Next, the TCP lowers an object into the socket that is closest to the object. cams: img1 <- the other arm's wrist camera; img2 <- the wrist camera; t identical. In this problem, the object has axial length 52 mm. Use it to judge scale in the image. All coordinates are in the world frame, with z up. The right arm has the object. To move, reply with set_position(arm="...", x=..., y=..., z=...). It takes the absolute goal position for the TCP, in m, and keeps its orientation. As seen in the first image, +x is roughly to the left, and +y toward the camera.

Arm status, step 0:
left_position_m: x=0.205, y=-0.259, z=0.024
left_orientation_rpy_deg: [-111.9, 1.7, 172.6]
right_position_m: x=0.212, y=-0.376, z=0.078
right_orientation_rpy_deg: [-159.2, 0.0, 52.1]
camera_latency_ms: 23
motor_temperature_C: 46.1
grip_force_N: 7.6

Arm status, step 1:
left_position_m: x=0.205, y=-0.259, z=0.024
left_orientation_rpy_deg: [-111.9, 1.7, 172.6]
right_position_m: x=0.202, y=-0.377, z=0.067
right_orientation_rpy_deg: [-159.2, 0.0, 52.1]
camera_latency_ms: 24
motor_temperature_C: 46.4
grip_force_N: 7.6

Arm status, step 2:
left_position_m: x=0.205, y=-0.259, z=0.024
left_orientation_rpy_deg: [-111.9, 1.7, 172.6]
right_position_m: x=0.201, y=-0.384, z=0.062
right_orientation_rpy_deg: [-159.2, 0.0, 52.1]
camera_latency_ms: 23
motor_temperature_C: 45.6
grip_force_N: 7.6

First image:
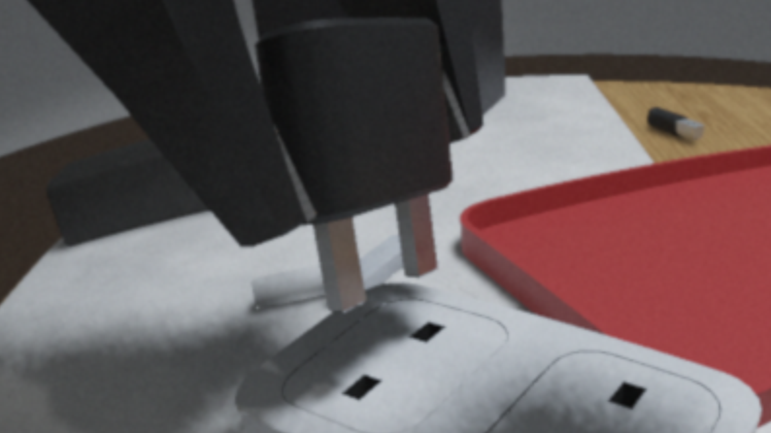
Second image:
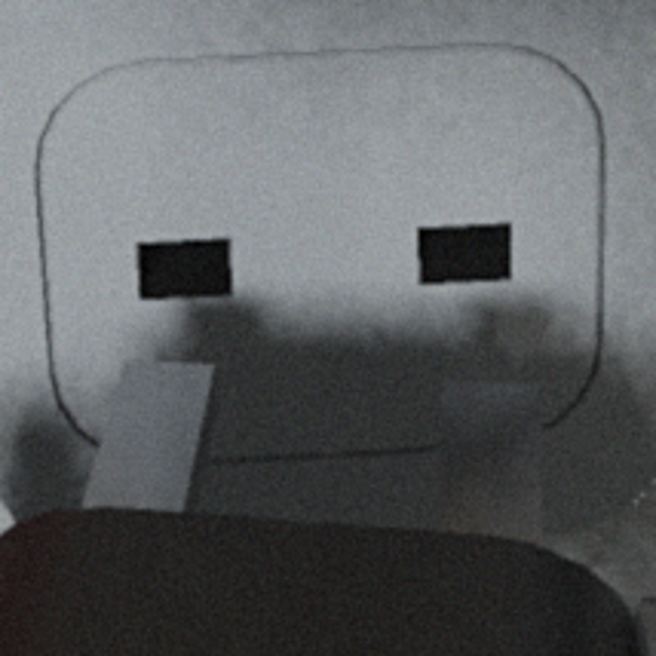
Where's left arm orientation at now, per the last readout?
[-111.9, 1.7, 172.6]
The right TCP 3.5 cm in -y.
set_position(arm="right", x=0.201, y=-0.419, z=0.062)
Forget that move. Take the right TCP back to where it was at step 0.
set_position(arm="right", x=0.212, y=-0.376, z=0.078)
